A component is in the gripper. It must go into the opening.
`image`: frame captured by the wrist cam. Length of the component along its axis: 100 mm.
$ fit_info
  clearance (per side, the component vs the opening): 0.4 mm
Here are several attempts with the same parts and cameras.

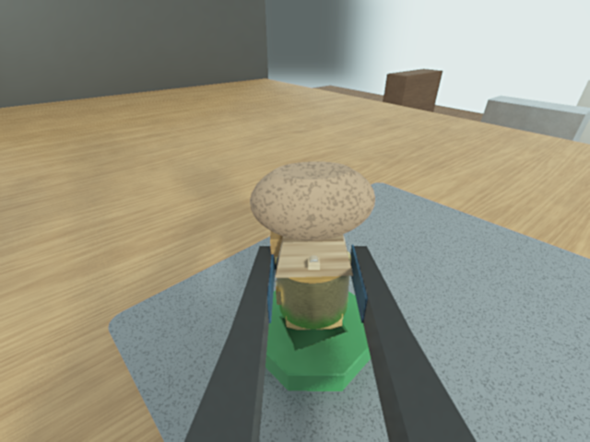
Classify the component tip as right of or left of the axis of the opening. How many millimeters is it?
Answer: 0.1 mm right

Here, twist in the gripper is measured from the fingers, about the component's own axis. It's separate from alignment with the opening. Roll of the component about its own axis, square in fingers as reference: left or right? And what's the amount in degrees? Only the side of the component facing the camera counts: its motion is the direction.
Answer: 0.0°

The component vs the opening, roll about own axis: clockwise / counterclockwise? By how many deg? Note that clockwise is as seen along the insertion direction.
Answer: 22.2° clockwise

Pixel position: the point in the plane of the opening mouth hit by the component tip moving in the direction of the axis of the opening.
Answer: (313, 320)

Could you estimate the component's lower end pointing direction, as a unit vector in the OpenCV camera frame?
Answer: [0.04, 0.83, 0.55]

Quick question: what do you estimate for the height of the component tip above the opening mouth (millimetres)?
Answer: 0.6

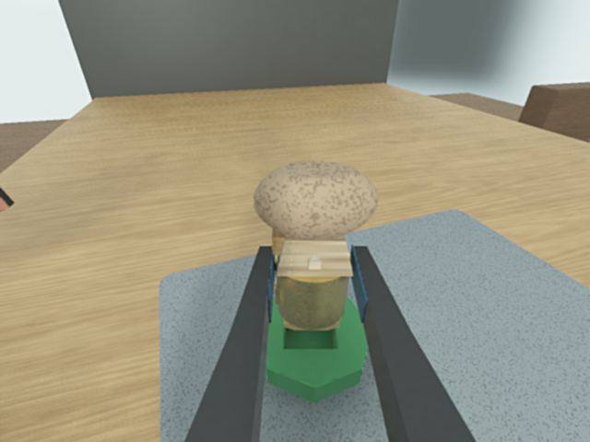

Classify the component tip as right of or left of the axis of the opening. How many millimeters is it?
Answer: 0.0 mm

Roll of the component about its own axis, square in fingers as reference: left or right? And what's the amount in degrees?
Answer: 0.0°

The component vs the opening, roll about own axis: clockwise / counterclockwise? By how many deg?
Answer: 0.0°

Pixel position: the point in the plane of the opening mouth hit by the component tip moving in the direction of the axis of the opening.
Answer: (310, 331)

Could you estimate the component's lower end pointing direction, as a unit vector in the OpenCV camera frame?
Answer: [0.00, 0.84, 0.54]

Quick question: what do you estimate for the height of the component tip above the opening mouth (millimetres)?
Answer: 10.6

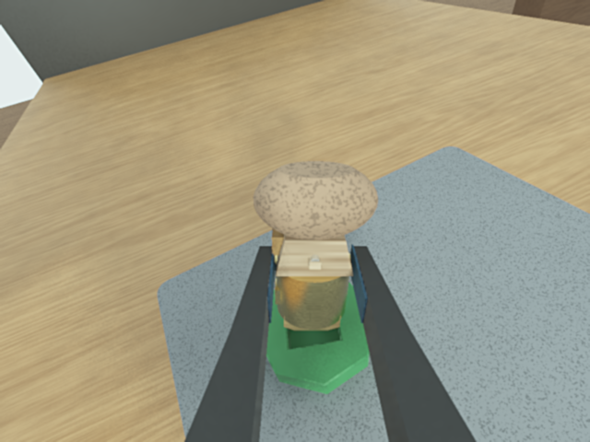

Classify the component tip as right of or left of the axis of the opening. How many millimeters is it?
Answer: 0.1 mm left

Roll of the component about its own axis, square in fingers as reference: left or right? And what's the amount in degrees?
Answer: 0.0°

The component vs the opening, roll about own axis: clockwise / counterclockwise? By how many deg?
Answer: 5.6° clockwise

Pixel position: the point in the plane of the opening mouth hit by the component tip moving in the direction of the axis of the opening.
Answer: (311, 325)

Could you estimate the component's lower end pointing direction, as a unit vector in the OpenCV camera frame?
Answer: [0.00, 0.84, 0.54]

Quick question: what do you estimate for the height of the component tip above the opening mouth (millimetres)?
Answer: 6.6

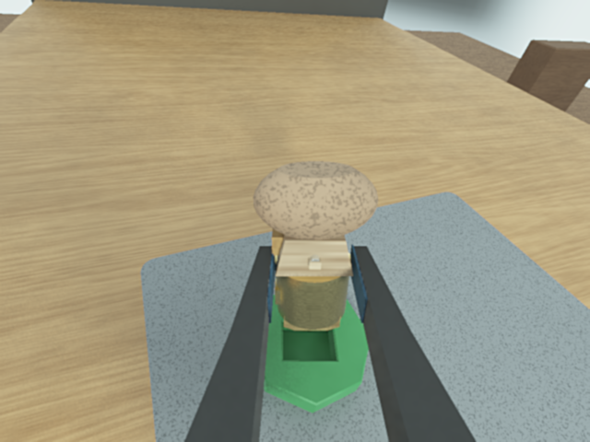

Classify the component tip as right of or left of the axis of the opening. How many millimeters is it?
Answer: 2.6 mm left

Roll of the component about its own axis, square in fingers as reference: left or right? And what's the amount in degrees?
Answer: 0.0°

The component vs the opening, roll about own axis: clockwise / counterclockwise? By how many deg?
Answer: 2.7° clockwise

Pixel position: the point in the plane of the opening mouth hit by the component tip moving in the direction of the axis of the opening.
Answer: (308, 327)

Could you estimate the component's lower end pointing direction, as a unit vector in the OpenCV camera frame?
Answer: [0.00, 0.84, 0.54]

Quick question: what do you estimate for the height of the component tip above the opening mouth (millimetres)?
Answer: 9.4

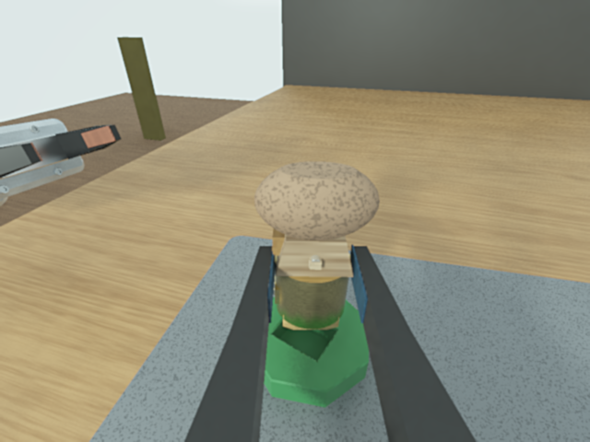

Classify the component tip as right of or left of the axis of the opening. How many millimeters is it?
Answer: 2.8 mm right

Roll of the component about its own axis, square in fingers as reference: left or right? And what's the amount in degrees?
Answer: 0.0°

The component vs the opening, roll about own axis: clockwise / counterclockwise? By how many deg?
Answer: 33.7° counterclockwise

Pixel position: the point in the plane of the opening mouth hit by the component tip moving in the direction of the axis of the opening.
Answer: (309, 324)

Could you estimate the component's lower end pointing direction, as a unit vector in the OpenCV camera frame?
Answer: [-0.02, 0.84, 0.55]

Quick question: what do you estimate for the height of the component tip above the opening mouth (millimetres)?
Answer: 4.0

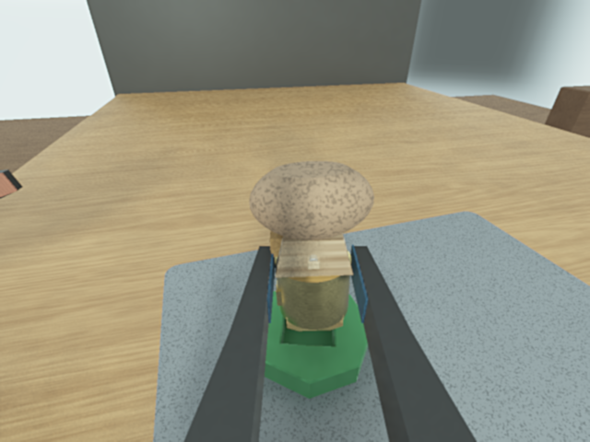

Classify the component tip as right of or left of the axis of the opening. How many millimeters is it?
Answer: 3.4 mm right

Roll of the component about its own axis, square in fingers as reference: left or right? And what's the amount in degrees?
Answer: 0.0°

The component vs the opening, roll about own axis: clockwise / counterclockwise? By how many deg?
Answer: 3.5° counterclockwise

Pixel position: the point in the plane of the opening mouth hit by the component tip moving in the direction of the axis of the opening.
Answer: (313, 328)

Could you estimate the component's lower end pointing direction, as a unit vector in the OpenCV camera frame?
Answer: [0.05, 0.84, 0.54]

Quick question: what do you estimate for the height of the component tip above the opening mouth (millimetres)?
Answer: 7.0

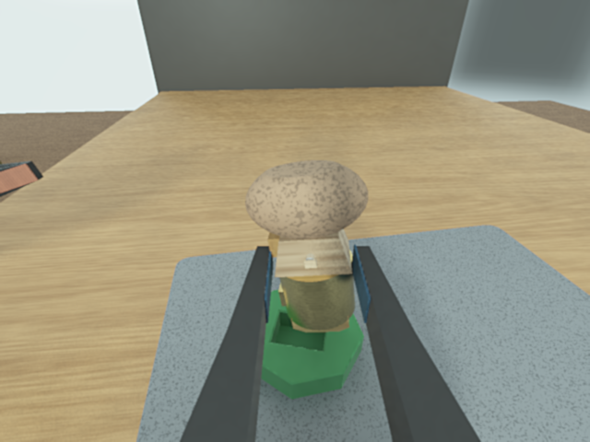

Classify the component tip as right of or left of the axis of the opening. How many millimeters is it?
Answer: 14.0 mm right

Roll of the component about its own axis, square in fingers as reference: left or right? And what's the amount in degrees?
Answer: 5.2° left

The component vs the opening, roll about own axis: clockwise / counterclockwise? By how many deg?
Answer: 5.6° counterclockwise

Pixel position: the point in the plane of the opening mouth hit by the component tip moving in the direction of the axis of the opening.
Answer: (321, 333)

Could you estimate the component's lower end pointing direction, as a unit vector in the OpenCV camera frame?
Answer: [0.14, 0.85, 0.50]

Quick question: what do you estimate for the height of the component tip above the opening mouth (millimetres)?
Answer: 10.6

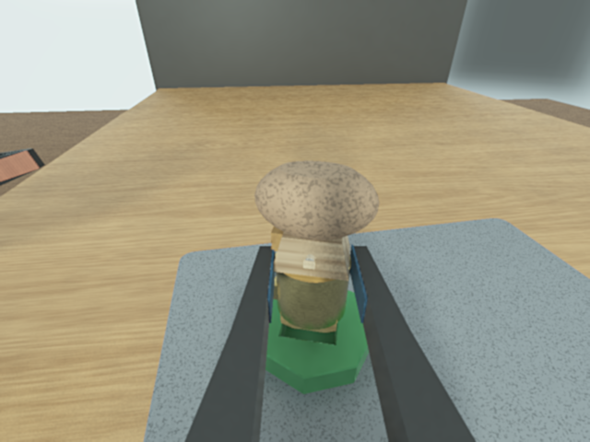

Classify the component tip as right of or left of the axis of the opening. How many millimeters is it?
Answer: 0.2 mm right

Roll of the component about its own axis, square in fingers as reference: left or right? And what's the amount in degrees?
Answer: 10.2° left

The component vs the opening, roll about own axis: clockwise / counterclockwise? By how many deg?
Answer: 0.0°

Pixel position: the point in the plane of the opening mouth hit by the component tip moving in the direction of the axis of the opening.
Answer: (310, 323)

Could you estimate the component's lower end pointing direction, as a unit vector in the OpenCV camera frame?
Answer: [0.00, 0.84, 0.54]

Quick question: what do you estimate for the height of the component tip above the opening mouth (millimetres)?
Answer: 2.3
